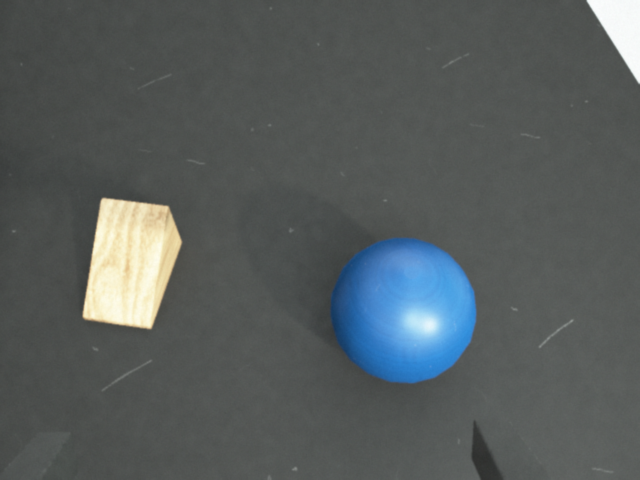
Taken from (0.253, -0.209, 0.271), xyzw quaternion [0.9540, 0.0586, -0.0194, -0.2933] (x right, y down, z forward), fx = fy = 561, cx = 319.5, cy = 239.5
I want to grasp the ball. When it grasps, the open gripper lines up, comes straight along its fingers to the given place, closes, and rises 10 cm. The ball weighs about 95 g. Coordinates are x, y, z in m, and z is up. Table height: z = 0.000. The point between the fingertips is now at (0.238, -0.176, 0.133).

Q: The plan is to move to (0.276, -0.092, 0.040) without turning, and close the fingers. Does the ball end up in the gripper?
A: Yes.

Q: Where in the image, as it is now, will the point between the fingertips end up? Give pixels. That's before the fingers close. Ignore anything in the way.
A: (403, 319)

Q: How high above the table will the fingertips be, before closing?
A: 0.040 m
